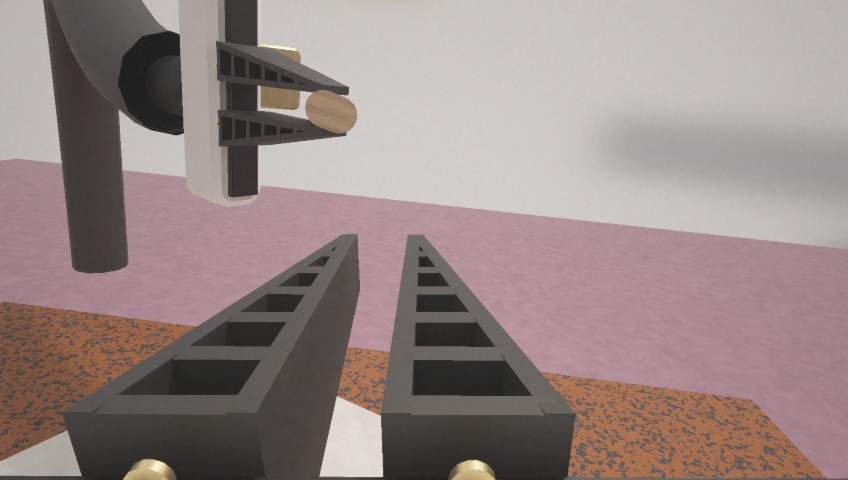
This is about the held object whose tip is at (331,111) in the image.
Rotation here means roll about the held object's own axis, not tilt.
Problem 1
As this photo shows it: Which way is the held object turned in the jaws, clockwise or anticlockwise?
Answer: Clockwise
